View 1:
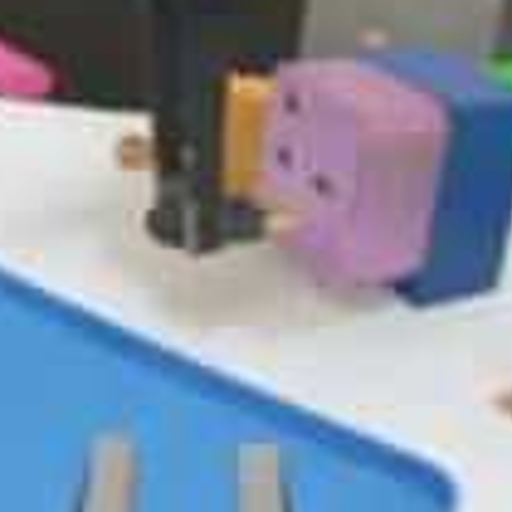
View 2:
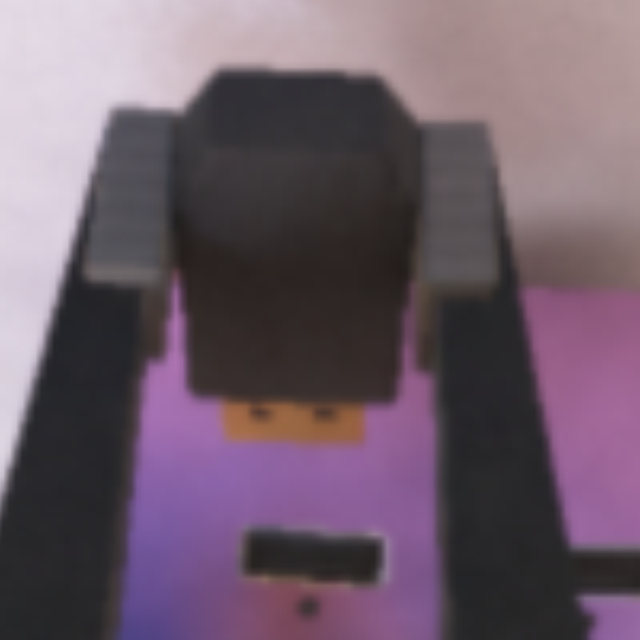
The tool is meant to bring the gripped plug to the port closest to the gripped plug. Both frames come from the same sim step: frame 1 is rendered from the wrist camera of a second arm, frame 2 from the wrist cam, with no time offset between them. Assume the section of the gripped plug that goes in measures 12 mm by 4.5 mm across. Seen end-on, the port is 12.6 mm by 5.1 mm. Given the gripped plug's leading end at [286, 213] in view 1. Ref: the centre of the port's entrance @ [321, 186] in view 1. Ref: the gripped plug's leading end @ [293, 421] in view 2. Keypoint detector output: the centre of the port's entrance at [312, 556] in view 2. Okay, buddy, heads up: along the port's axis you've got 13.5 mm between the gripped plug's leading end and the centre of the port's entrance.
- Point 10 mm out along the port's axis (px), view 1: [295, 190]
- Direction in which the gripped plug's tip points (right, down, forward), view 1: [0.86, -0.03, 0.51]
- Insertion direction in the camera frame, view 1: [0.86, -0.07, 0.51]
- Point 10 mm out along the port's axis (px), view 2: [313, 507]
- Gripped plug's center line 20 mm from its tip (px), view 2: [294, 305]
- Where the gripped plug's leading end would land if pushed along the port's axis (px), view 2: [293, 492]
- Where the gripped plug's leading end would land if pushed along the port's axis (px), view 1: [322, 208]

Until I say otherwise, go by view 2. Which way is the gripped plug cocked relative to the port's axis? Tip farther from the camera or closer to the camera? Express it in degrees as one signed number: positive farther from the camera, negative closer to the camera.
+2

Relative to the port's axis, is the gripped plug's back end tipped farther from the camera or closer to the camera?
Closer

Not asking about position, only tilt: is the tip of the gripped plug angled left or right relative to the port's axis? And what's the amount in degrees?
0 degrees

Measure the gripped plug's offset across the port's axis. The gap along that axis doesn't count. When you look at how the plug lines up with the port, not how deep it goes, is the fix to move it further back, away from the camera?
No

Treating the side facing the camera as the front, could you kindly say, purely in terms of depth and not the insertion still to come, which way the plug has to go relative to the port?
Toward the front

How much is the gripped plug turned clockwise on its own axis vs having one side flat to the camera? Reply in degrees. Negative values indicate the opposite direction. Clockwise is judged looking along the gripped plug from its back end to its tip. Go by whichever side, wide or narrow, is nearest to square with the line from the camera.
+1

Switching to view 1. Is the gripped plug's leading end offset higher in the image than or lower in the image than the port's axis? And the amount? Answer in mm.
7 mm lower

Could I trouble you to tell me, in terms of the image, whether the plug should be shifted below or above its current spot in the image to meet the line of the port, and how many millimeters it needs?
Above, 7 mm
